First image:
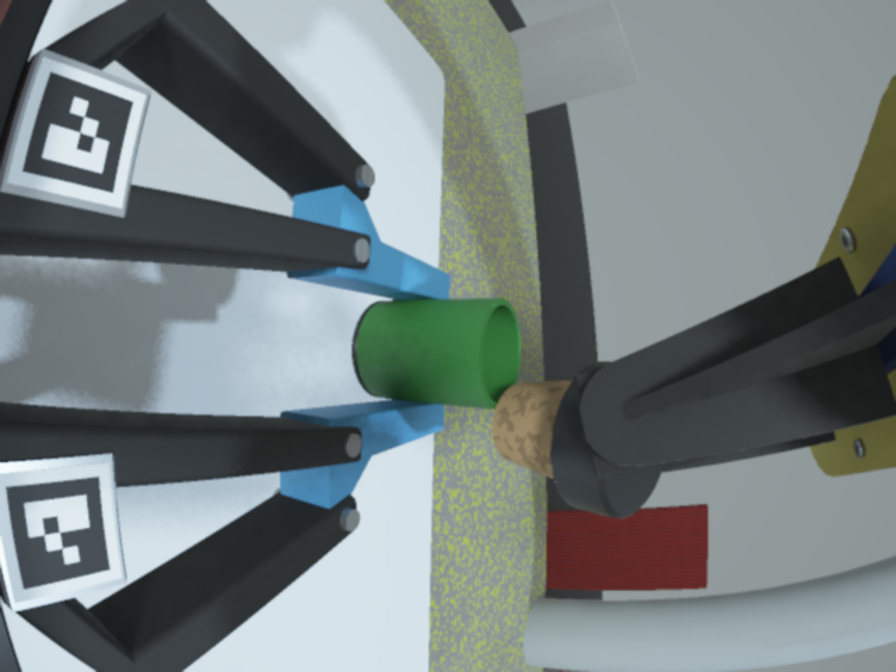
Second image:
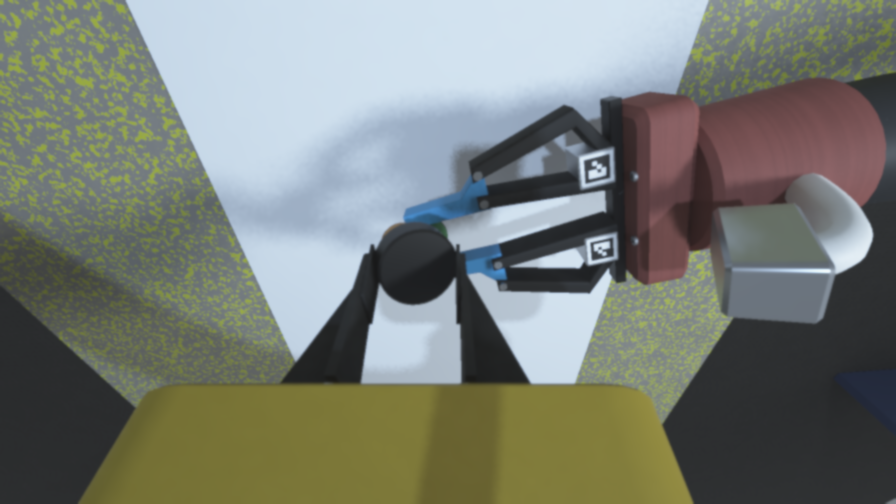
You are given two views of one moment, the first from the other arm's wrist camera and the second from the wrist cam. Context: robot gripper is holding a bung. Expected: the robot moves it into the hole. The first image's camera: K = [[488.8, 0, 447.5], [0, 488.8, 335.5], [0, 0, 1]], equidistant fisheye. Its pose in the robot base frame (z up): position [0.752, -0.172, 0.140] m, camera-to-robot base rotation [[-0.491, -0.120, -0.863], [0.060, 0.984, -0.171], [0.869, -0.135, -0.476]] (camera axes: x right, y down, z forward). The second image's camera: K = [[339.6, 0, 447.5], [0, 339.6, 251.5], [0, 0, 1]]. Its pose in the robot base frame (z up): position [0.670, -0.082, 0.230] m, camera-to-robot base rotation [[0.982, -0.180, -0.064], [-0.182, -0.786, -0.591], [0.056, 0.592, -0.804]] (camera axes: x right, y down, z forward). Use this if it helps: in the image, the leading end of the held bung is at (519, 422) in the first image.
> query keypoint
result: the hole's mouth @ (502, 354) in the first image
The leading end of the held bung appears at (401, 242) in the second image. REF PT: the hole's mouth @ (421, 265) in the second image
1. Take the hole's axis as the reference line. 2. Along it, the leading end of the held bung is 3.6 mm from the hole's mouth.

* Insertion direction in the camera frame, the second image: [0.00, -0.47, 0.88]

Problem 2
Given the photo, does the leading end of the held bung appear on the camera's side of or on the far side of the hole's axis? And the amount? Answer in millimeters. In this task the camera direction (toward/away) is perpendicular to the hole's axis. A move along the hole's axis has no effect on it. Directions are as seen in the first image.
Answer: 5.9 mm to the far side

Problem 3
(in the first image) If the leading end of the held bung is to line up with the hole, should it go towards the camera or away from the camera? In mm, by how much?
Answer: 5.9 mm towards

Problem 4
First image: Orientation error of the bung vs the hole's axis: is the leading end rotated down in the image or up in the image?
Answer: Up

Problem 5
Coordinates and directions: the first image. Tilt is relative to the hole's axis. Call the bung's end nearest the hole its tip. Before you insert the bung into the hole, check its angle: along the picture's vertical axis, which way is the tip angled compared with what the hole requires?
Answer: Up
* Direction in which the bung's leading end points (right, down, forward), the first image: [-0.66, -0.02, 0.75]

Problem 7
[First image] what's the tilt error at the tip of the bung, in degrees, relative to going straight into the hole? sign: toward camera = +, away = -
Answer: -21°
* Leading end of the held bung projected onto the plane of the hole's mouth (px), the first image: (506, 421)
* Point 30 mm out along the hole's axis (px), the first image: (627, 358)
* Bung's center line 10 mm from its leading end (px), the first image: (552, 428)
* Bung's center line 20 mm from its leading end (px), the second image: (411, 257)
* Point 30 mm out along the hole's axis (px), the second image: (416, 300)
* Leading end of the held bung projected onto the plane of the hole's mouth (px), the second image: (402, 239)
